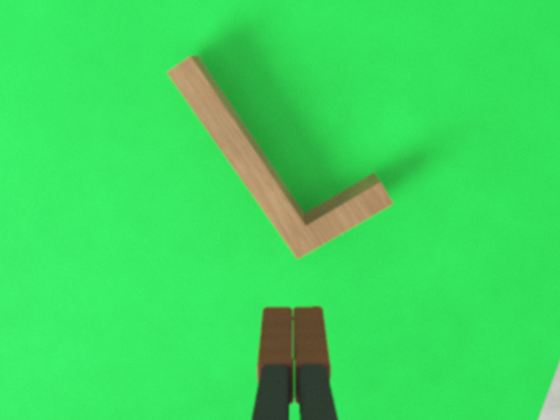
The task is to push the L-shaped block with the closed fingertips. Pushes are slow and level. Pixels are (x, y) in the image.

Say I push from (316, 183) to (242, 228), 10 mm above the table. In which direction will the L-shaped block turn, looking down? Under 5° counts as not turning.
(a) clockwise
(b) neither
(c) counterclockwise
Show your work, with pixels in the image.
In the image, it goes mostly left.
The center of mass is at (277, 174).
The push's line passes below the center of mass.
Pushing left, below the center of mass, turns it clockwise.
Answer: a
